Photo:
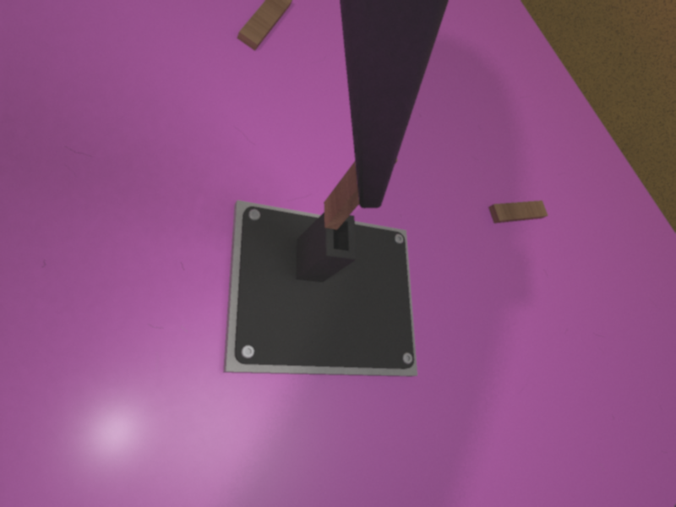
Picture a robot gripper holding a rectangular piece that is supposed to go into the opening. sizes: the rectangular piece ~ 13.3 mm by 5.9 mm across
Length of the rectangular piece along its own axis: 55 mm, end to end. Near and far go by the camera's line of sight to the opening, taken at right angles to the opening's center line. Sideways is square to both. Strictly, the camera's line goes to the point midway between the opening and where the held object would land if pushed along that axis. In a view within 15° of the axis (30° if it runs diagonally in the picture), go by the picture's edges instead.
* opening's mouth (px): x=341, y=234
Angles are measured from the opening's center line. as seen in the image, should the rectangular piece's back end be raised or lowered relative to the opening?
it should be lowered.
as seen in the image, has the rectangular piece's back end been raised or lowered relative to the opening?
it's been raised.
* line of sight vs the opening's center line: 34°
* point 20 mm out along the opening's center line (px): x=360, y=218
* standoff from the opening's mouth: 6 mm
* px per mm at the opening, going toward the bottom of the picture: 2.1
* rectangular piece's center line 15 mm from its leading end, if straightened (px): x=344, y=202
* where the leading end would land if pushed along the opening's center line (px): x=324, y=221
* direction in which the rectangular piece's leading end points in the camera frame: [-0.40, 0.40, 0.82]
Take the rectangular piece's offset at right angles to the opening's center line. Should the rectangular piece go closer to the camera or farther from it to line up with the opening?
Farther
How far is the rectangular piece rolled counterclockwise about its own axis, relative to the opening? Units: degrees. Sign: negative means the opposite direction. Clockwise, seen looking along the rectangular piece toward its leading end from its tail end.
0
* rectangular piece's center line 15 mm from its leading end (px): x=343, y=199
